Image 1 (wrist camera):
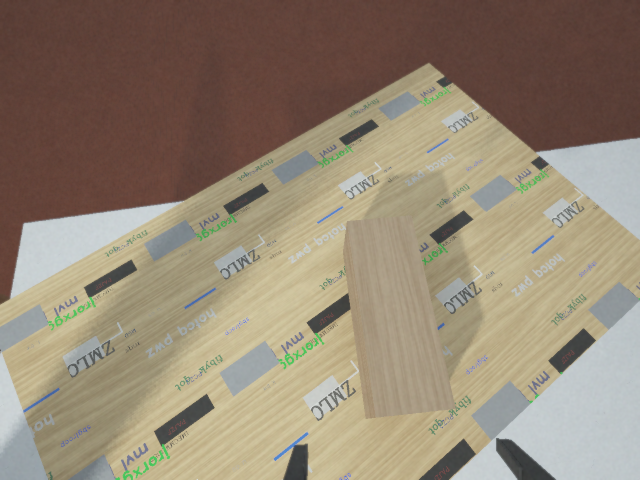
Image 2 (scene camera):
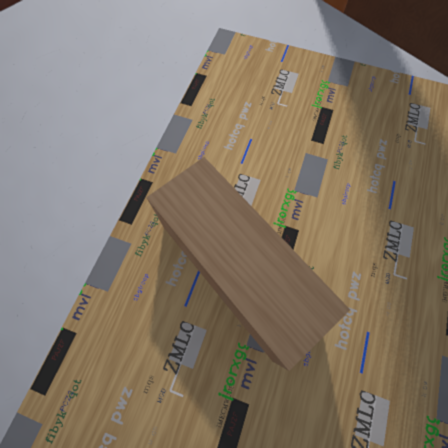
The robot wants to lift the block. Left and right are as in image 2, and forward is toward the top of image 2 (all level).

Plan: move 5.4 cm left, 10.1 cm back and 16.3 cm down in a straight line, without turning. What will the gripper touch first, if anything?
The block
